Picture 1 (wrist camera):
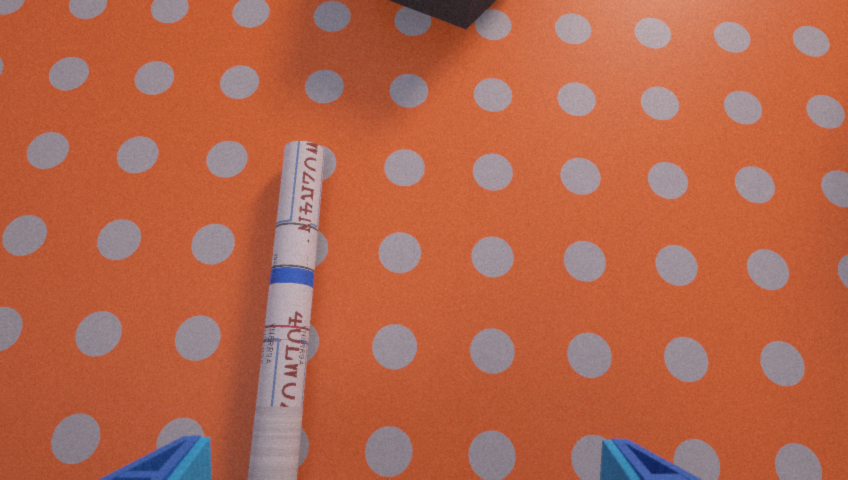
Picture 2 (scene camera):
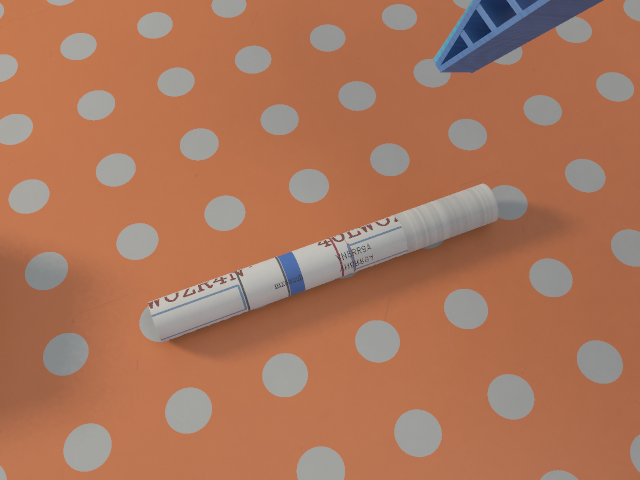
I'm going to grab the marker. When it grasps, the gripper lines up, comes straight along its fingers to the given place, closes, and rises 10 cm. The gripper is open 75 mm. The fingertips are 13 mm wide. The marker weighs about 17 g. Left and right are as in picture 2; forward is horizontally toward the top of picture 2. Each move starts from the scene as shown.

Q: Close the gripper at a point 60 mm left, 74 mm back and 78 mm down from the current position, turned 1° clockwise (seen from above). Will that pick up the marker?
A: No.

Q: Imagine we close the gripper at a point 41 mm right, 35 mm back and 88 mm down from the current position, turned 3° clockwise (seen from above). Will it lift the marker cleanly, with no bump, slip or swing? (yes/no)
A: yes

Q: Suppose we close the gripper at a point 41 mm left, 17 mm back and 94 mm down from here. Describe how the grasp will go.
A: A finger hits the marker on the way in.

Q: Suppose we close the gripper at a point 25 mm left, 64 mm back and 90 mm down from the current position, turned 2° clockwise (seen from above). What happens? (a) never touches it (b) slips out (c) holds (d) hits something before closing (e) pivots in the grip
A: c

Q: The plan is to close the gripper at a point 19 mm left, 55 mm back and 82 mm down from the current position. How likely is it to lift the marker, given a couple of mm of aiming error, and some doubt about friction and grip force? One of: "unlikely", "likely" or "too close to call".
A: too close to call

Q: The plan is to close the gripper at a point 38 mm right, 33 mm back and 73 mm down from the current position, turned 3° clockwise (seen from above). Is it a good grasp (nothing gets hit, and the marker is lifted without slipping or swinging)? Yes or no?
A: No

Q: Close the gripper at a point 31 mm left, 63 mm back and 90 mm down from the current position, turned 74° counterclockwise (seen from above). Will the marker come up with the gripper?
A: No.

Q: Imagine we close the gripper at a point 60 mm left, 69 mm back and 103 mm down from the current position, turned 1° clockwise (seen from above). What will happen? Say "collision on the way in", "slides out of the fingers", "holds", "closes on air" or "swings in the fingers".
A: collision on the way in

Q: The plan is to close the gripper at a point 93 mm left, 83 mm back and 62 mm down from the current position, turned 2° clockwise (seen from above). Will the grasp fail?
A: Yes

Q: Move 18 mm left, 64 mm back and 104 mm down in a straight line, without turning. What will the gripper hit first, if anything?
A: The table
